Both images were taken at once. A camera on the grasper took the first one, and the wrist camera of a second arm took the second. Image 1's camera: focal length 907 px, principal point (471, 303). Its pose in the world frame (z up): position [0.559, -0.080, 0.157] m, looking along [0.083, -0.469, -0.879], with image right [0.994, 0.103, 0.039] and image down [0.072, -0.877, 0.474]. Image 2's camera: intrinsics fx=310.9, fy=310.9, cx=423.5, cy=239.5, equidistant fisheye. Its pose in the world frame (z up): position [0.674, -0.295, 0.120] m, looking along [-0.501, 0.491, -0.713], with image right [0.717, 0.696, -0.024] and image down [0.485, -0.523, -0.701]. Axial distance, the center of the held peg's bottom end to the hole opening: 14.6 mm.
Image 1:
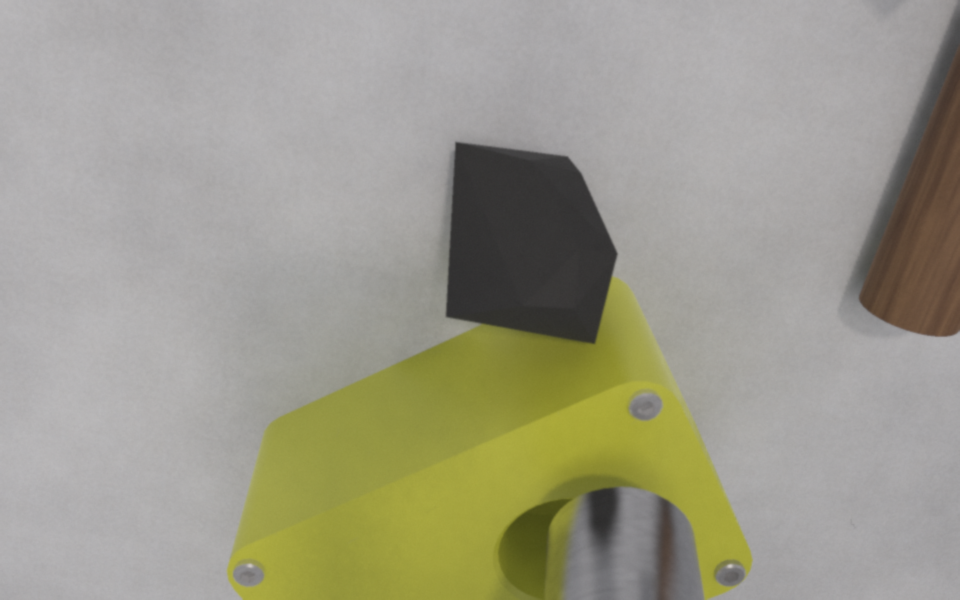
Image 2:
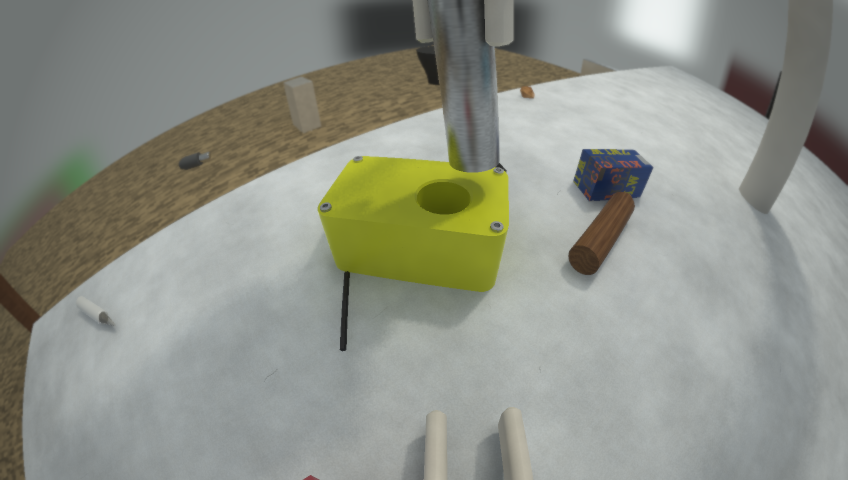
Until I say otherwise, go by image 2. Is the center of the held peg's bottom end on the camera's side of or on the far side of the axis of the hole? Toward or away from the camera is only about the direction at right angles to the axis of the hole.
Far side
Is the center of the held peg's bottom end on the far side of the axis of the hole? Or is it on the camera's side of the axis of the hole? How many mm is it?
10.7 mm to the far side
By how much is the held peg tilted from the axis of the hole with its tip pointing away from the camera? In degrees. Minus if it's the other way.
-4.0
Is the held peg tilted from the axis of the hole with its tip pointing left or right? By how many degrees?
7.3° right
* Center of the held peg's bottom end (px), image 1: (620, 544)
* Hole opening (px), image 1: (567, 555)
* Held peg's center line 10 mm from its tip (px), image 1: (622, 588)
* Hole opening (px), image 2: (443, 195)
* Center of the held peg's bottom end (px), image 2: (474, 160)
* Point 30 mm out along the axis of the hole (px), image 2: (444, 140)
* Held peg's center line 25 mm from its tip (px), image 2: (470, 111)
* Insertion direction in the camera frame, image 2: [0.02, 0.70, 0.71]
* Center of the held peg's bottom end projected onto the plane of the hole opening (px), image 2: (472, 184)
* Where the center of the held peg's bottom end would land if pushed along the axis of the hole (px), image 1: (605, 488)
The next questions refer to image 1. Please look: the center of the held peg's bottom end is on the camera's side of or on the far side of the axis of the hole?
Camera's side
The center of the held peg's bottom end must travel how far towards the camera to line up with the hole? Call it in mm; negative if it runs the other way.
-14.7
